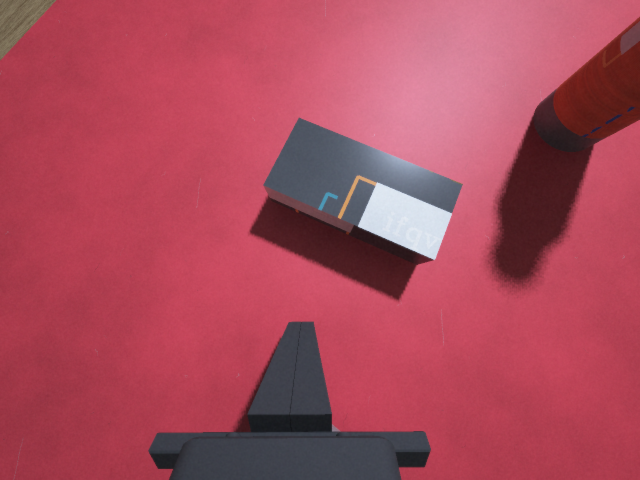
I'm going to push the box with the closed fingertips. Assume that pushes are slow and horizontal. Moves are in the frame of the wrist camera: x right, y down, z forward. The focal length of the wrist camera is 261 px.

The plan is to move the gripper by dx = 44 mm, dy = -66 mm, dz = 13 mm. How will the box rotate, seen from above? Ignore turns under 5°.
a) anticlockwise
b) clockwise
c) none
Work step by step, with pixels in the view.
The push goes from (301, 325) to (379, 203).
In the view, it goes mostly up.
The center of mass is at (359, 193).
The push's line passes right of the center of mass.
Pushing up, right of the center of mass, turns it counterclockwise.
Answer: a
